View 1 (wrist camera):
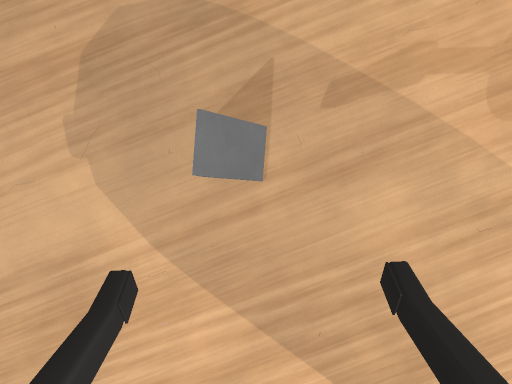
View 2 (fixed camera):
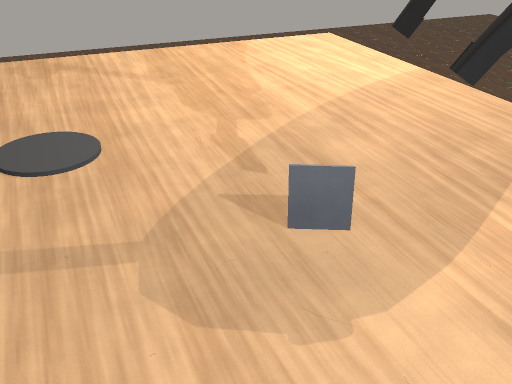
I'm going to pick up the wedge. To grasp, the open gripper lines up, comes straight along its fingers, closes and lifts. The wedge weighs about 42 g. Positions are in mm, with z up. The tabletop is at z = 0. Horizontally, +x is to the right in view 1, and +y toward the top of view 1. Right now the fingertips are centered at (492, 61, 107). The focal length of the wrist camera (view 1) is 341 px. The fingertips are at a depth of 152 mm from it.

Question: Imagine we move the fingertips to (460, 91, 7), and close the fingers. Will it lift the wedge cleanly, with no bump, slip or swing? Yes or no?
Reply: No

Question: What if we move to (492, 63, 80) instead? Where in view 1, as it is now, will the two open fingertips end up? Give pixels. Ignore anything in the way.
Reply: (152, 261) and (363, 254)

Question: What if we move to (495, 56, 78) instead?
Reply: (160, 273) and (368, 266)
